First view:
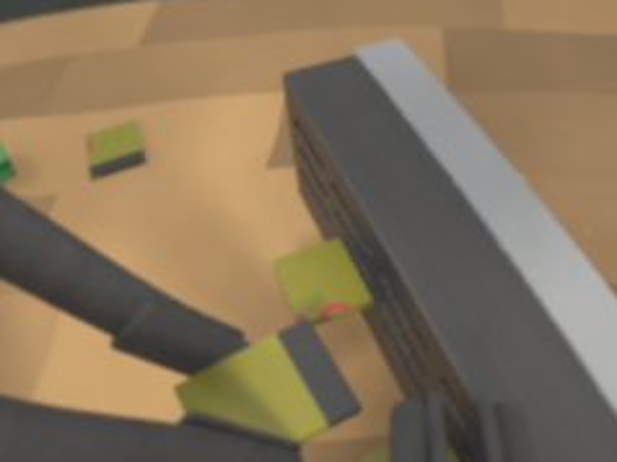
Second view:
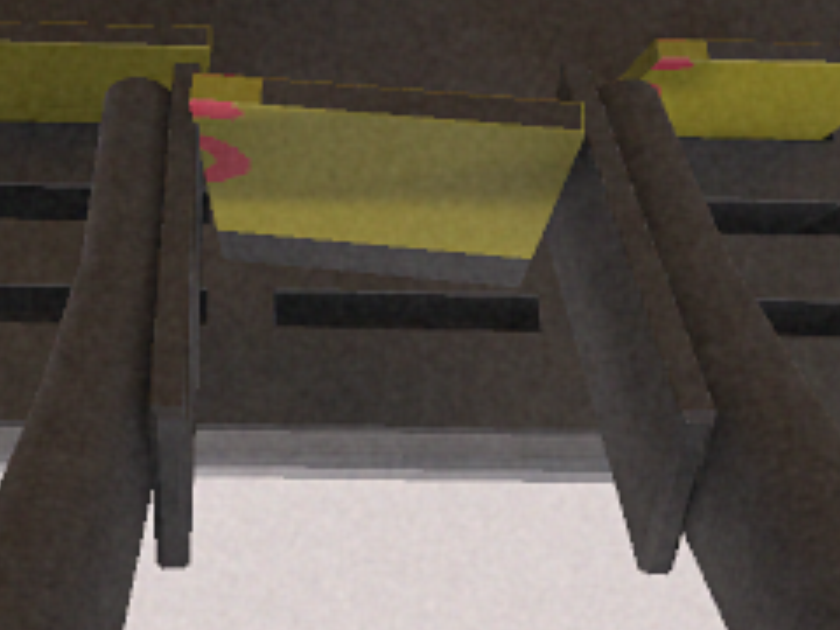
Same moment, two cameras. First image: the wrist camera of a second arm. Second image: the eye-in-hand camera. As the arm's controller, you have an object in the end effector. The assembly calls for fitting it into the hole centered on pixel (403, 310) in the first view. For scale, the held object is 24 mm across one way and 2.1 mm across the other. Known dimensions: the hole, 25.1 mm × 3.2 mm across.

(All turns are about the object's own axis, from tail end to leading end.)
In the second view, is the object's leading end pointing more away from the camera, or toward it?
away
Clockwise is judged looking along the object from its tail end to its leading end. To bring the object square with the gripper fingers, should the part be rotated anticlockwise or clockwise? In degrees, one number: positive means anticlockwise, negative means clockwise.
+6.2
